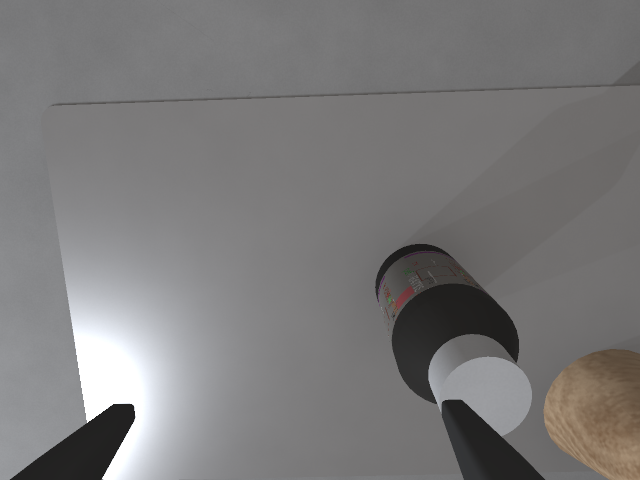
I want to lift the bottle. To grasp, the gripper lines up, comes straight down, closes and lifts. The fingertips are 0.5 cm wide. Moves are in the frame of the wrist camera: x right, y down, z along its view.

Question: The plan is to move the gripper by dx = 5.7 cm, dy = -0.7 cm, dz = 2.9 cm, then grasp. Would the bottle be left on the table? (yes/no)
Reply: yes

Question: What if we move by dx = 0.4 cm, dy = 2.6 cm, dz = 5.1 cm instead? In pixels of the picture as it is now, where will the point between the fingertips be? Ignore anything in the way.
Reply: (310, 434)

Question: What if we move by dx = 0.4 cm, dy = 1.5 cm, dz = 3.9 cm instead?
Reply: (308, 413)
